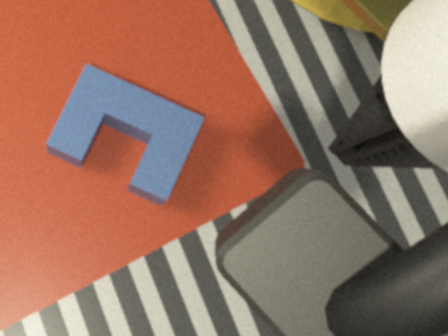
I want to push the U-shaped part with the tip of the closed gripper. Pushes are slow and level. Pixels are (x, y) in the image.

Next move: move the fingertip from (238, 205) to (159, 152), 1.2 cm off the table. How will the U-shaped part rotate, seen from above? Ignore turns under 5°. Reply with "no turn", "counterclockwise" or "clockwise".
no turn
